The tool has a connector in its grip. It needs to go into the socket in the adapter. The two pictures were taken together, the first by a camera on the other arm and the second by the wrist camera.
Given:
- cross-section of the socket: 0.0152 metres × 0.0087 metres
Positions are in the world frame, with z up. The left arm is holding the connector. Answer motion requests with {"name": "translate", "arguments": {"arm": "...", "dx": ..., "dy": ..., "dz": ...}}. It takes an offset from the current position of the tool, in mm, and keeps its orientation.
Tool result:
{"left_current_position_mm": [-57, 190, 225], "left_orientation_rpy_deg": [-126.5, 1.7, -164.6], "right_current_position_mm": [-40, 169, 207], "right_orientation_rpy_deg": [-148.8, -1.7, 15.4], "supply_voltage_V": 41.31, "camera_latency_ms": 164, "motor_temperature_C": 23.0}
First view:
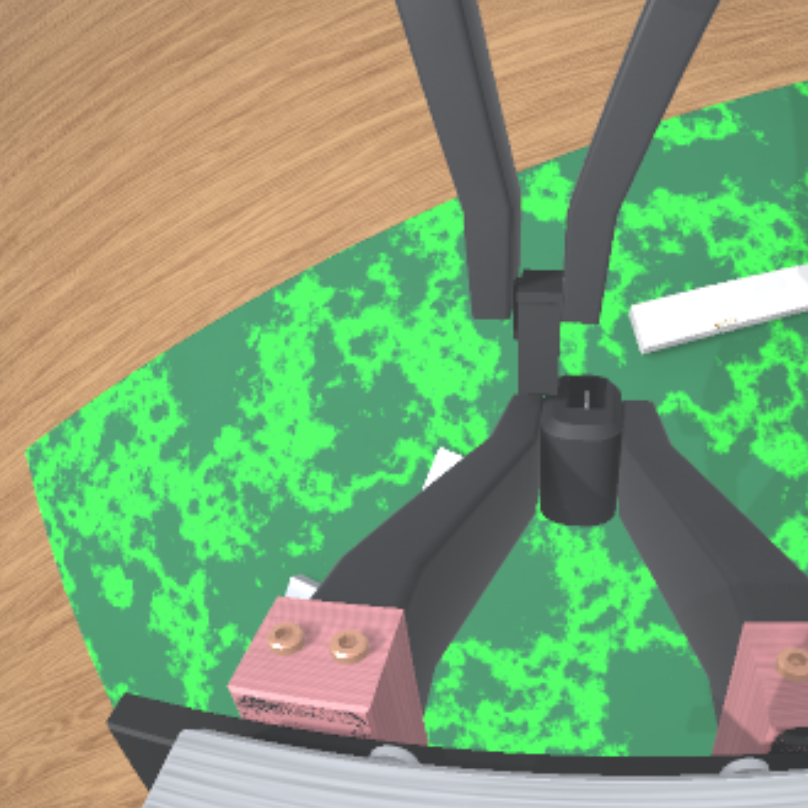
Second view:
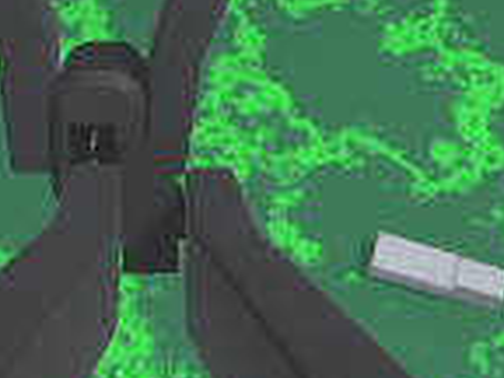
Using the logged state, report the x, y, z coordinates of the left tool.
[-57, 190, 225]
